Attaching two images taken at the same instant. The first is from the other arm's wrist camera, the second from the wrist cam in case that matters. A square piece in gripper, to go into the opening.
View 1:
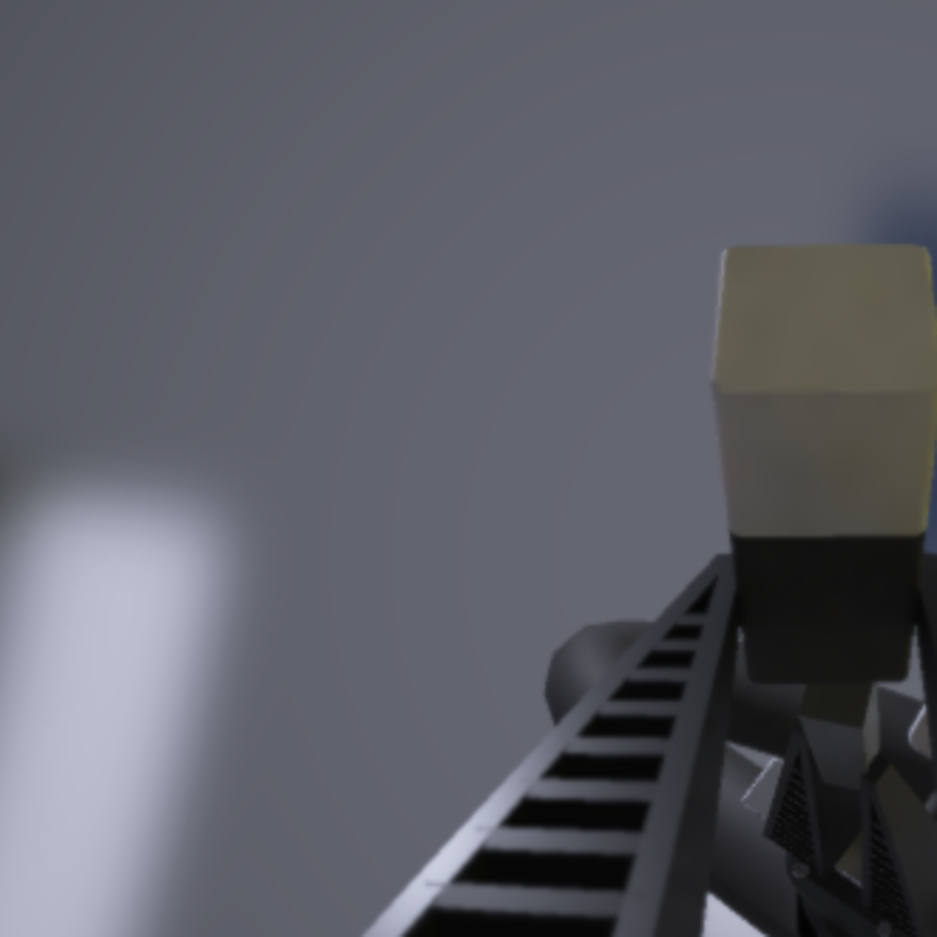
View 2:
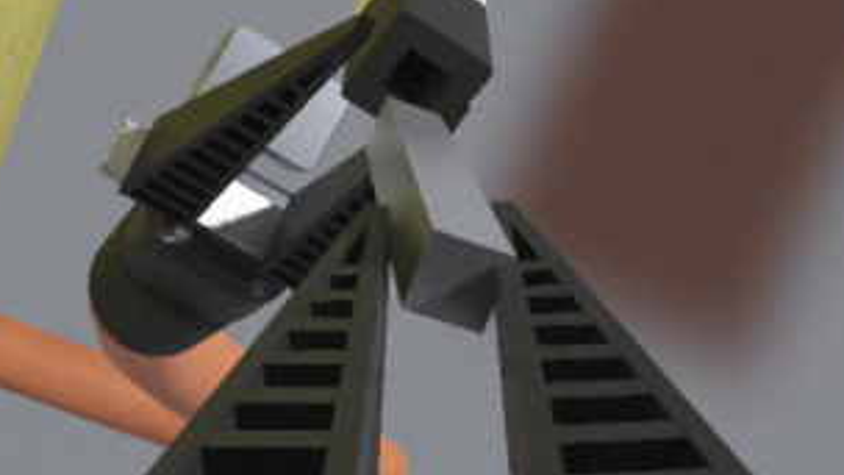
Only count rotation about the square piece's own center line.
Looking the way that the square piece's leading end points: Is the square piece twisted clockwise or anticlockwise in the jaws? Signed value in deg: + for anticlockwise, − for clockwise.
-23
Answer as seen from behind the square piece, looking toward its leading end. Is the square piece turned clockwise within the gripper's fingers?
Yes
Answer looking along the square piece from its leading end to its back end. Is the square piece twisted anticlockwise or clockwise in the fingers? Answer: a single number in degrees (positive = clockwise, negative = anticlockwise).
-23
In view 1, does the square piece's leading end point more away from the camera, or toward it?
Toward
